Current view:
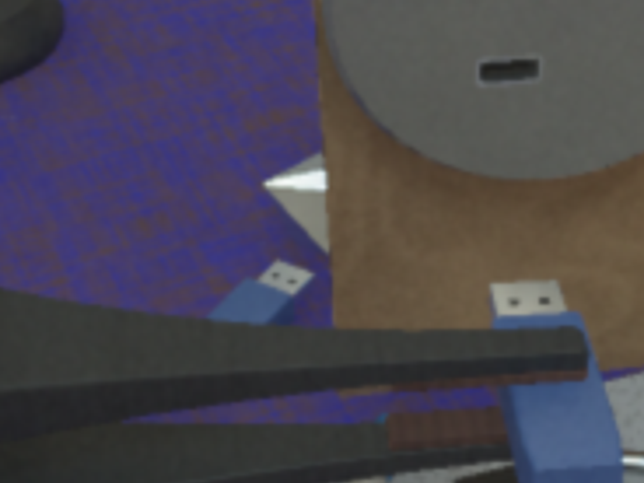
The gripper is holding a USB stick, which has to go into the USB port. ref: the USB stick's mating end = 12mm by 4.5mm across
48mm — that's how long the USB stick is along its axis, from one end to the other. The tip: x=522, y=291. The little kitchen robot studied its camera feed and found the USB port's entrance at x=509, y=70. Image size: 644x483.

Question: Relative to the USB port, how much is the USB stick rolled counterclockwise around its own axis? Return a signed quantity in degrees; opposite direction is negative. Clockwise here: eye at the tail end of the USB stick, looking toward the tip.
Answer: -3
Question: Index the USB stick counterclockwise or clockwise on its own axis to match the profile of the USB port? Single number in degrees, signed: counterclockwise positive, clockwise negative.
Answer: 3
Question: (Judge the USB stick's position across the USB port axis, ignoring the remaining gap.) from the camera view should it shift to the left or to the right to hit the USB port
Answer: to the right
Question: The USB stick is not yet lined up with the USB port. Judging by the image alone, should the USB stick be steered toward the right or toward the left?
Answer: Toward the right
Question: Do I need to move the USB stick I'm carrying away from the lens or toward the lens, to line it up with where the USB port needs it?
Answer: I need to move it away from the lens.
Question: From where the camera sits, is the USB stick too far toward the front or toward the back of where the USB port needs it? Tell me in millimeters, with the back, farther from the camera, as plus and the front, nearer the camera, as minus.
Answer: -4.2 mm
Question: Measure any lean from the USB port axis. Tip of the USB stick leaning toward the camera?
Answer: No
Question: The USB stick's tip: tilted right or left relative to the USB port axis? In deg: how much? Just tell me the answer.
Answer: Left, 1°
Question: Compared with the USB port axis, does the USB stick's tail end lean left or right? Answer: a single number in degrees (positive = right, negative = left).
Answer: 1
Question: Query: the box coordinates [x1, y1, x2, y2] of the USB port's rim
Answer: [480, 58, 538, 82]
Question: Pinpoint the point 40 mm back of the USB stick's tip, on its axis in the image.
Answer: x=566, y=449
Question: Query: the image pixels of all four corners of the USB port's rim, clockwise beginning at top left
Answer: x=480, y=62, x=538, y=58, x=538, y=78, x=480, y=82
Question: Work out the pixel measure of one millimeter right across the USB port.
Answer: 4.7
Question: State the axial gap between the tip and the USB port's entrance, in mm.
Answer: 74.4 mm
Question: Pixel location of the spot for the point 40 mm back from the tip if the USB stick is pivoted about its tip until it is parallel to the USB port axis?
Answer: x=565, y=458
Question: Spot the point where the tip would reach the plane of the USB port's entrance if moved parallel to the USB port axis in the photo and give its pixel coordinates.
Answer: x=465, y=65
